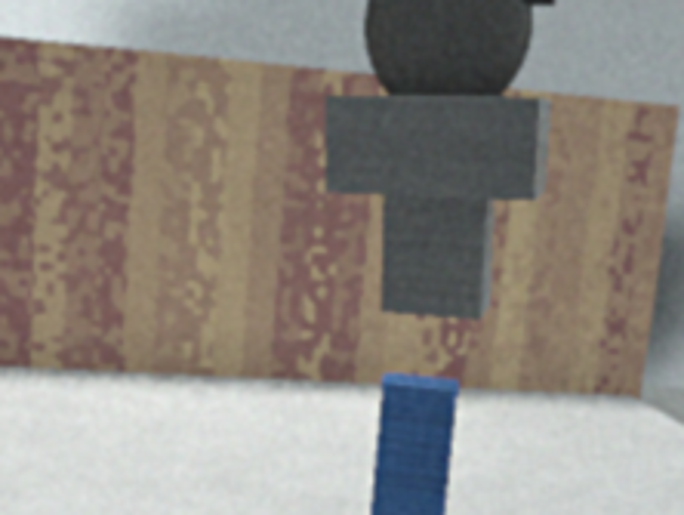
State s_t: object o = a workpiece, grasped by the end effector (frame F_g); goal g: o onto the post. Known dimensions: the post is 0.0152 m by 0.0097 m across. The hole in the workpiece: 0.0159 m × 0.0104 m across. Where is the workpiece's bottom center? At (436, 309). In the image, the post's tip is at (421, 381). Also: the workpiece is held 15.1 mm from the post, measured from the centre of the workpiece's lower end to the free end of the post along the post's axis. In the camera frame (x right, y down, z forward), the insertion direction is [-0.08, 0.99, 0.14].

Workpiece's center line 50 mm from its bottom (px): (445, 40)
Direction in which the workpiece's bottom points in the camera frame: [-0.01, 0.98, 0.20]
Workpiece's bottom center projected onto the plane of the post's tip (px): (428, 384)
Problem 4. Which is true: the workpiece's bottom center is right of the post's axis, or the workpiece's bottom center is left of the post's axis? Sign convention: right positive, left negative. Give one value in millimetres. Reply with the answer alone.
1.6
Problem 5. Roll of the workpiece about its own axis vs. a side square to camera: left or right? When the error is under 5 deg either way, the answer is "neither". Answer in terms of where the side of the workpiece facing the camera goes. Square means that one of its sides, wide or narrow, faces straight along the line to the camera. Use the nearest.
Left
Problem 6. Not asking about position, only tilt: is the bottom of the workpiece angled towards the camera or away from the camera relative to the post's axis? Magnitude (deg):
Away, 4 deg
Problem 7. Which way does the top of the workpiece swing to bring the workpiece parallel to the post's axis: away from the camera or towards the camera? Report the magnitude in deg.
Away, 4 deg
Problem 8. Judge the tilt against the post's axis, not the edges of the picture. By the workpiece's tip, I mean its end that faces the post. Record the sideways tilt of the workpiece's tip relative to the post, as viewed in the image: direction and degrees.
Right, 4°
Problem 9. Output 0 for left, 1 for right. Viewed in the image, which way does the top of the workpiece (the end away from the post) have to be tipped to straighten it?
1
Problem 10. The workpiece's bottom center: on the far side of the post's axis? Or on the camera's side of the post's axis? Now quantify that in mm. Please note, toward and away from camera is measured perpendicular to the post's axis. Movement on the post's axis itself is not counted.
Unclear from this view: somewhere between 9.0 mm to the camera's side and 2.0 mm to the far side. I'd look again from closer, or from another side.
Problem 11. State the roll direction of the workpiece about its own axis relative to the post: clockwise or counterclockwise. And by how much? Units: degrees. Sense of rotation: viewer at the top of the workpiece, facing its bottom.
Clockwise, 9 deg
